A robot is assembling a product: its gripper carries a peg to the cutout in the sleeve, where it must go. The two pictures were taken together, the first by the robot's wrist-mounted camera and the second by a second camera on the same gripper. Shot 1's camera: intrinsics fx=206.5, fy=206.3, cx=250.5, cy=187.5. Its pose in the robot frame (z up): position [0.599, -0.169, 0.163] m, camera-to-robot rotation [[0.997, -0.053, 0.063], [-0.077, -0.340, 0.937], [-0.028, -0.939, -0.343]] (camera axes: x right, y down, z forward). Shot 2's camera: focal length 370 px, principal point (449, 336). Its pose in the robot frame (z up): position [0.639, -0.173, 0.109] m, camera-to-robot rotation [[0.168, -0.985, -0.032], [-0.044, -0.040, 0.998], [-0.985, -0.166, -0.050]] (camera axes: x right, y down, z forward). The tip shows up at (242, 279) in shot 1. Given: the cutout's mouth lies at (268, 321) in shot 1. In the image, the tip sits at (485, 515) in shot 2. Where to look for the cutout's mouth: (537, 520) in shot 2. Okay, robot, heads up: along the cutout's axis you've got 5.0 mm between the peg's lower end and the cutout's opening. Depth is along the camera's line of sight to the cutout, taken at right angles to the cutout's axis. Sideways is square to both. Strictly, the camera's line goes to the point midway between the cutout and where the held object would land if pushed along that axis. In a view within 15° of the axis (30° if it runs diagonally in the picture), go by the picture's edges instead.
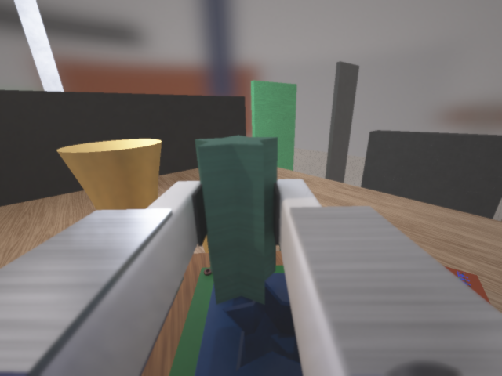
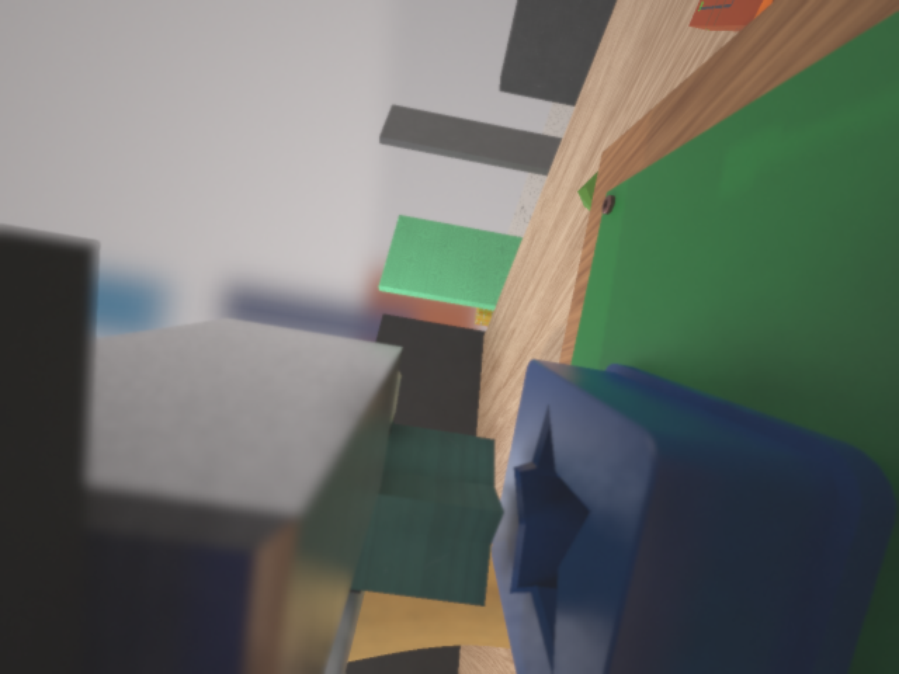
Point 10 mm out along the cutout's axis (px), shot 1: (268, 302)
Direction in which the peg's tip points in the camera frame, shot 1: [0.03, 0.94, 0.34]
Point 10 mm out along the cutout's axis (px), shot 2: (481, 512)
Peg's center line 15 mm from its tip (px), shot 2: (418, 506)
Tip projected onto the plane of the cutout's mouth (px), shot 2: (507, 518)
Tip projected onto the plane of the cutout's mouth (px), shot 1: (242, 287)

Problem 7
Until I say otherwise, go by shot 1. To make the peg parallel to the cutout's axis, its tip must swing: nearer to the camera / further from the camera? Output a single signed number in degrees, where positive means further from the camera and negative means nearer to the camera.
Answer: 0

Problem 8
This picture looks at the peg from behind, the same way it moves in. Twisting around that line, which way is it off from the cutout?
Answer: Clockwise.

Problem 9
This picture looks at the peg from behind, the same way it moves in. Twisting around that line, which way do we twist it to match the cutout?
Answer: Counterclockwise.

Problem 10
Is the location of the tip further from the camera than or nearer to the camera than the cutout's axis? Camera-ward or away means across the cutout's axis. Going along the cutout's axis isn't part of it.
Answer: Further

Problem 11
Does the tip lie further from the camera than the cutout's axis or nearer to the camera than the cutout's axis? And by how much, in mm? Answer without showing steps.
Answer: 17.2 mm further
